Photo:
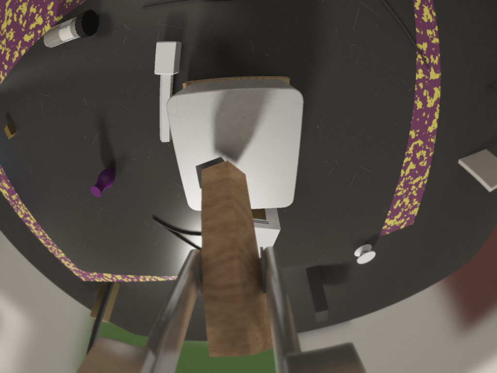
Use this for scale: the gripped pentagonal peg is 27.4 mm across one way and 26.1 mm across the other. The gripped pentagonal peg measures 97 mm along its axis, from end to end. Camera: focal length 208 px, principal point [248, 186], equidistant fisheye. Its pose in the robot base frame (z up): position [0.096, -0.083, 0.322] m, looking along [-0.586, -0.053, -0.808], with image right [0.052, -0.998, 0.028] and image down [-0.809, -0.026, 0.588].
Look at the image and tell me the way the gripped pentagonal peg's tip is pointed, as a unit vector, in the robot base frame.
[0.25, 0.12, -0.96]

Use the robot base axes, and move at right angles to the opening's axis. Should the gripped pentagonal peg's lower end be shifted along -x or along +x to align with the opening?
-x

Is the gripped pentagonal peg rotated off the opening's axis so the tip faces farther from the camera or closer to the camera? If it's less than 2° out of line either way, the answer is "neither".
Closer

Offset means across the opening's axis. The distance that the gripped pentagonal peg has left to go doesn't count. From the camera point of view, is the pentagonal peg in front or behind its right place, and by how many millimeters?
In front, 8.8 mm

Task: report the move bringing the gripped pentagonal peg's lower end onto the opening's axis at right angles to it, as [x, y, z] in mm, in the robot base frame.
[-8.0, 5.8, 0.0]

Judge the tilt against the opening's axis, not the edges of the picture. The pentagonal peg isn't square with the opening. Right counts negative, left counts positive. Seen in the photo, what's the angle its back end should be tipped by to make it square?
9°

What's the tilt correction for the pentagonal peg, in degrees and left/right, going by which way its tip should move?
9° right
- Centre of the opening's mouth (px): [215, 176]
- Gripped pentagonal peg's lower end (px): [222, 177]
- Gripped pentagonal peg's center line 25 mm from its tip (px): [225, 211]
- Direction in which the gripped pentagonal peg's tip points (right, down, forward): [-0.13, -0.77, 0.62]
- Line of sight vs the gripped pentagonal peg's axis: 48°
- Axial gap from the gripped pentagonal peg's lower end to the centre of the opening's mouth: 1.21 cm
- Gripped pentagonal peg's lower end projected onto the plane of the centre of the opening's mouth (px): [224, 167]
